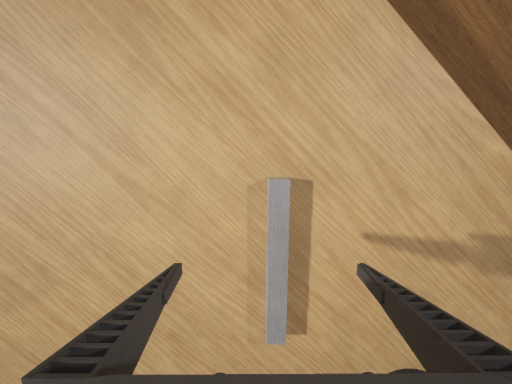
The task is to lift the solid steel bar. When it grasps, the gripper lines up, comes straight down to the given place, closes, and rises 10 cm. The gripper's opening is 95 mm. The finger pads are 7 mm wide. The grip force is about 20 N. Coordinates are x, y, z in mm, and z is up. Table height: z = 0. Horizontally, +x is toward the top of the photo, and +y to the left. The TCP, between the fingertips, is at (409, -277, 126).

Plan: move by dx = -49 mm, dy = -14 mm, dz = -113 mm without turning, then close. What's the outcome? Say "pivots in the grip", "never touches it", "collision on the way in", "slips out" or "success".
success
